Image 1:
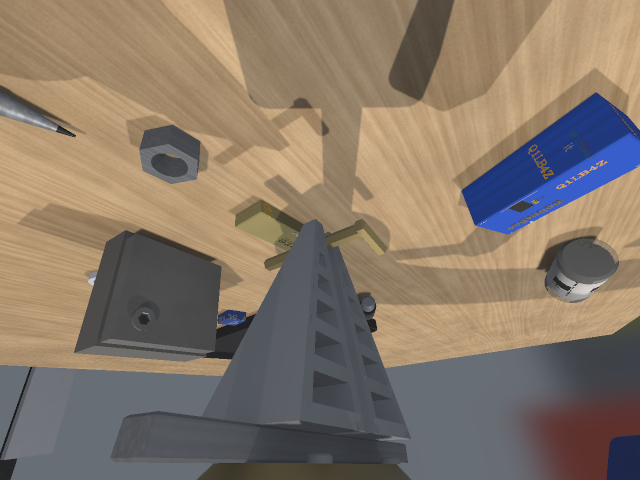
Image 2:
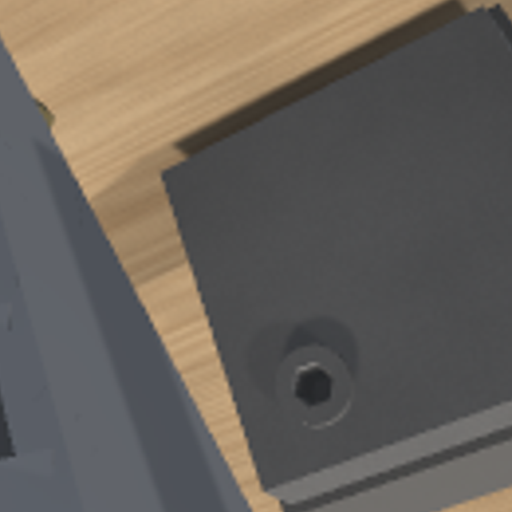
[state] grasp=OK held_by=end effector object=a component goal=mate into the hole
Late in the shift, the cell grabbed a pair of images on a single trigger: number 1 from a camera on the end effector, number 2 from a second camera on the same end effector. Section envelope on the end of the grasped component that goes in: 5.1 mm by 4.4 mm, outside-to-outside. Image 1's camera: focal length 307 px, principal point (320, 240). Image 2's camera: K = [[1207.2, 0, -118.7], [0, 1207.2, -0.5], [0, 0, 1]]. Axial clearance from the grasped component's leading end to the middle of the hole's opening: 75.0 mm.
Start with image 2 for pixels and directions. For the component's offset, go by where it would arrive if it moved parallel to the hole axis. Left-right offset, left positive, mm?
-4 mm
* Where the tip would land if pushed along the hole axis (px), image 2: (330, 327)
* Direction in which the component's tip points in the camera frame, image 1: [-0.83, 0.33, 0.44]
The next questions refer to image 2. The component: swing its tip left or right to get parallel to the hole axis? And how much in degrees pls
Unclear from this view: somewhere between 28 degrees left and 9 degrees right. A closer look or another angle would help.
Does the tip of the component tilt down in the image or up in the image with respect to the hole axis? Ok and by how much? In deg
Can't tell exactly from this view: probably between 16 degrees up and 21 degrees down. I'd look again from closer, or from another side.
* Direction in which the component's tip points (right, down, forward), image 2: [0.65, 0.45, 0.61]
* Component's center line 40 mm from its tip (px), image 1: (354, 232)
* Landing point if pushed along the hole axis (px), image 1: (157, 307)
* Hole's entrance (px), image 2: (312, 384)
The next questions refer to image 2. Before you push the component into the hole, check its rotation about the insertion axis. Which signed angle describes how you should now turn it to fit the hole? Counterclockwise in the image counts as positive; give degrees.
+9°
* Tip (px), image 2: (37, 126)
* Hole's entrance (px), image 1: (144, 318)
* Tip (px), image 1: (267, 265)
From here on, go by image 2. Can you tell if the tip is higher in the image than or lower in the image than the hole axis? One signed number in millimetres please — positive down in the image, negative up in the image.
-7
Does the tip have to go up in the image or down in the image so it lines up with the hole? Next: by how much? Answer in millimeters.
Down, 7 mm
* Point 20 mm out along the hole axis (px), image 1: (169, 309)
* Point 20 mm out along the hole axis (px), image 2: (248, 345)
